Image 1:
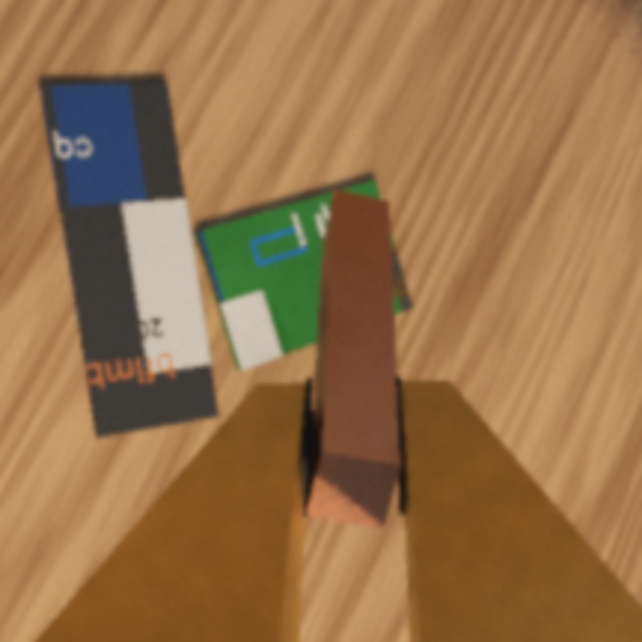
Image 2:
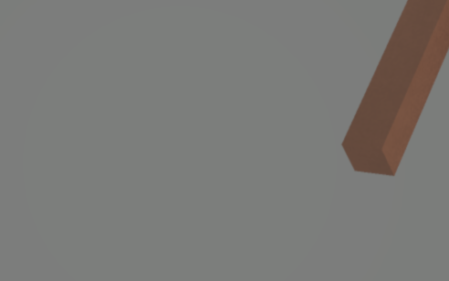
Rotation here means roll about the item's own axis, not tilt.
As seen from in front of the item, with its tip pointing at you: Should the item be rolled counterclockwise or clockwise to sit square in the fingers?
Clockwise
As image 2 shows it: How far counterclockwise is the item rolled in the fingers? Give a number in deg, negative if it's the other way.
+13
